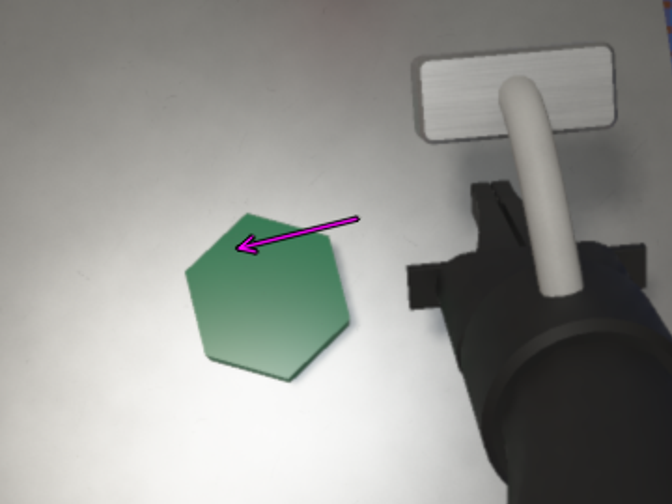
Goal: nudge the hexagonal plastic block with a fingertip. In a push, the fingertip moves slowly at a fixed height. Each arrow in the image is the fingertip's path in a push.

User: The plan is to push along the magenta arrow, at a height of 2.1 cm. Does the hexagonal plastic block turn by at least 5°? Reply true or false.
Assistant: true
